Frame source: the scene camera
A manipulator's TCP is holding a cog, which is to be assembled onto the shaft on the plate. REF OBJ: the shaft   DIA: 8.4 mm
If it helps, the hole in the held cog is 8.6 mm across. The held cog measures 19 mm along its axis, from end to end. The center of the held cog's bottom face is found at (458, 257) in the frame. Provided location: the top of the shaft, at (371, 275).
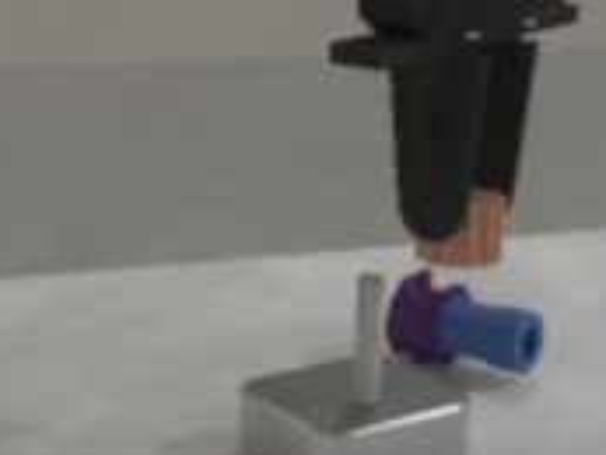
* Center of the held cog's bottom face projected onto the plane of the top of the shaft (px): (456, 294)
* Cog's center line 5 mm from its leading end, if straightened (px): (459, 241)
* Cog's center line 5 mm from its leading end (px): (459, 241)
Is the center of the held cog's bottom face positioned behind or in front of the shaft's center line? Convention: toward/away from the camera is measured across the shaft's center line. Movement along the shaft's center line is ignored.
In front
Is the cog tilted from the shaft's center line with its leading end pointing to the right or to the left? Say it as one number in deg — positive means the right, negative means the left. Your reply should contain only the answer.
0
